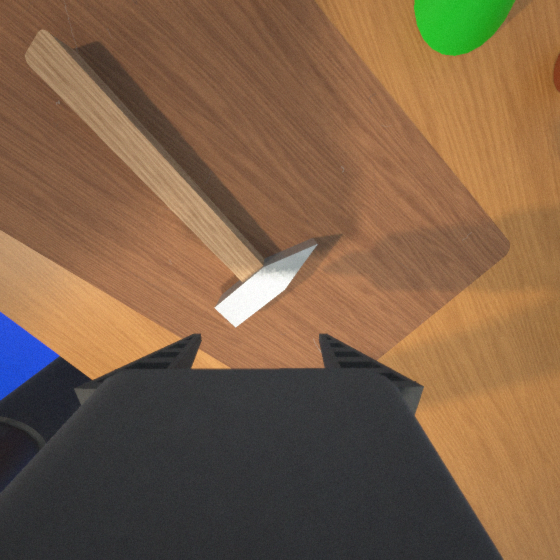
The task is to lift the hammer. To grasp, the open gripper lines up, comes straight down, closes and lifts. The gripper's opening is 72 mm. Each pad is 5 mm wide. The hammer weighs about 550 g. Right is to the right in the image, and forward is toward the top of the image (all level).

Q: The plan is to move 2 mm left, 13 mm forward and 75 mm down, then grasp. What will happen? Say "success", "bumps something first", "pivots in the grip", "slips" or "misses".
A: slips
